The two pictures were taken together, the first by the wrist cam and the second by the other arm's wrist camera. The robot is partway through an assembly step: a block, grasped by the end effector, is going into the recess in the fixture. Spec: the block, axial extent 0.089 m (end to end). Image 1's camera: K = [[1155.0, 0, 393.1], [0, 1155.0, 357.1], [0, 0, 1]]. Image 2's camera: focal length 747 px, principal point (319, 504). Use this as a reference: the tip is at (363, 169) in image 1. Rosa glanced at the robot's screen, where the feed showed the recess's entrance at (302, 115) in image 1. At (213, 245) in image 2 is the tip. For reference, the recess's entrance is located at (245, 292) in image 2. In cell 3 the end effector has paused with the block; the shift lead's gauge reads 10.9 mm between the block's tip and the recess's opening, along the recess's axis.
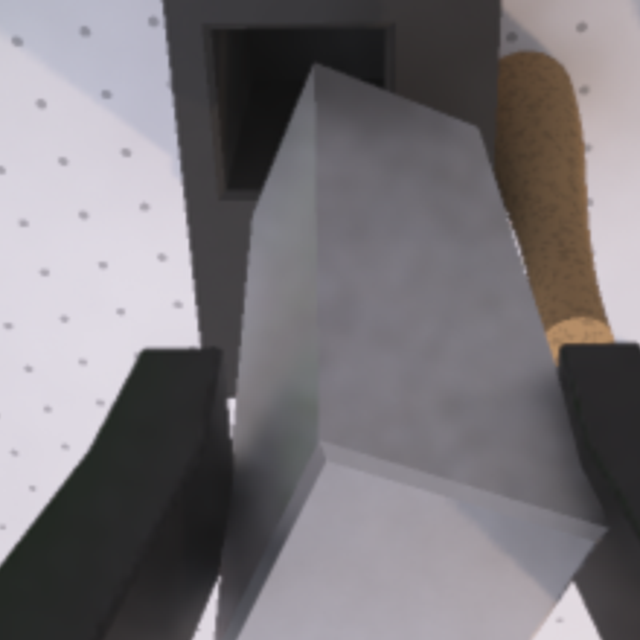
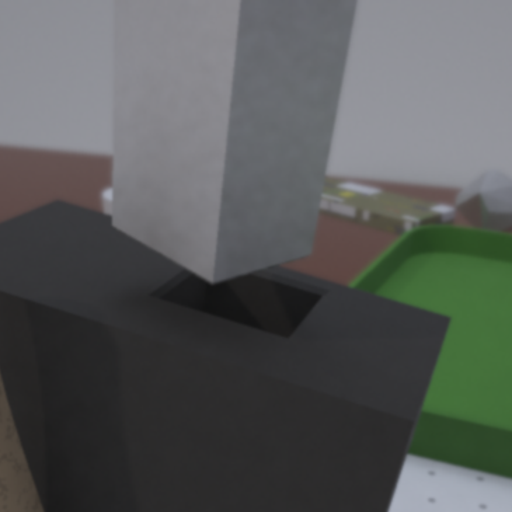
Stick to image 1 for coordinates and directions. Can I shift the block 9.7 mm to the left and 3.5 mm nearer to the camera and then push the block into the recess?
No. Swing the block's tail end 3° to the left, pivoting on its tip. Twist it 24° anticlockwise, as seen from its tail end. Then make that move, and guide it straight in.
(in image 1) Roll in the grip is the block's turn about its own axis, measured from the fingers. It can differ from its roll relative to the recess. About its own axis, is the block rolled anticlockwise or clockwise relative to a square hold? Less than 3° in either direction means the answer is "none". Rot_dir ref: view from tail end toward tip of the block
Clockwise
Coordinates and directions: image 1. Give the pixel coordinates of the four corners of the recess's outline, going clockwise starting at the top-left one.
(209, 30), (387, 29), (388, 192), (224, 193)
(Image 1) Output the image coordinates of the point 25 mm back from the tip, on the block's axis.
(370, 248)
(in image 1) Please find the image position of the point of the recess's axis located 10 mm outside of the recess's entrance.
(299, 140)
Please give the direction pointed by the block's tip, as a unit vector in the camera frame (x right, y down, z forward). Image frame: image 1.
[-0.06, -0.54, 0.84]
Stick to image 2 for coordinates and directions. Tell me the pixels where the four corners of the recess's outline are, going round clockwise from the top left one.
(156, 295), (209, 256), (324, 290), (287, 335)
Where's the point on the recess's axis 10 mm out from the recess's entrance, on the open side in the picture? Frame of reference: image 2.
(252, 243)
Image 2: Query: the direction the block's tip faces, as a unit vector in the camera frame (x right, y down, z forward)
[-0.18, 0.75, 0.63]
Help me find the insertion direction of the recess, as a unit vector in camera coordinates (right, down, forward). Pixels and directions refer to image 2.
[-0.20, 0.78, 0.60]
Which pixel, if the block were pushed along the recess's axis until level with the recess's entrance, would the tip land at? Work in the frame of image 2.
(207, 301)
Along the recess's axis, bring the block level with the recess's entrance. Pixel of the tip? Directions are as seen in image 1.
(363, 141)
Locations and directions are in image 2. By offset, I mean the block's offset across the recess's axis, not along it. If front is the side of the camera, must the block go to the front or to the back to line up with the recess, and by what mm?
To the back, 7.4 mm.
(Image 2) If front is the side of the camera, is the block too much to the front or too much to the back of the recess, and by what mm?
Too much to the front, 7.4 mm.
